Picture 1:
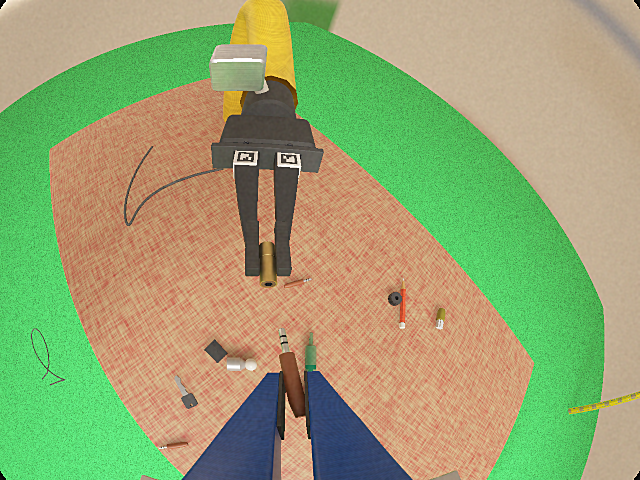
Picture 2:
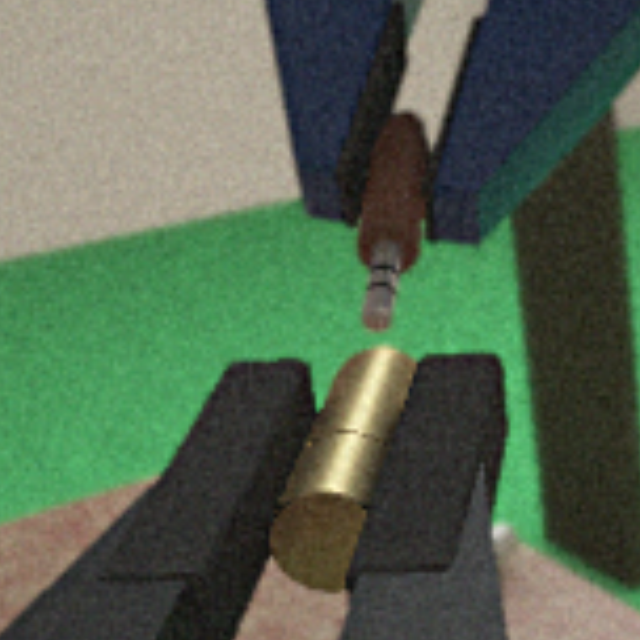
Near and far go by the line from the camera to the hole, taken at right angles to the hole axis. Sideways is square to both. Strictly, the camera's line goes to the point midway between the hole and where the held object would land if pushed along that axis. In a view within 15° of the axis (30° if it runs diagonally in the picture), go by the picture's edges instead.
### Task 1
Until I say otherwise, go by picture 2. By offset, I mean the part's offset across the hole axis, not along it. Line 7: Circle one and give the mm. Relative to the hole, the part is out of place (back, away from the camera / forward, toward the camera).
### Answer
Back, away from the camera, 6 mm
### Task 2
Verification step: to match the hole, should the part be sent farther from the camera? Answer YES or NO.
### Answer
NO
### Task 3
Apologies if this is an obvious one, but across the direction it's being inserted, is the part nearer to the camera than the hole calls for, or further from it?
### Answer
further
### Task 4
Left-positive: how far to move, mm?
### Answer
-3 mm
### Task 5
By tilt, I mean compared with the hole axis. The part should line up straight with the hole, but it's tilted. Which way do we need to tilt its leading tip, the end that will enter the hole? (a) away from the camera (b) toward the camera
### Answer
b
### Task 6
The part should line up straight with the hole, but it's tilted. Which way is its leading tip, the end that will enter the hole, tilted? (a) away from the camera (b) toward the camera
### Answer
a
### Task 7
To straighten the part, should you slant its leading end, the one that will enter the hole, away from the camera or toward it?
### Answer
toward
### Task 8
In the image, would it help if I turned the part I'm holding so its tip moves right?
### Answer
No
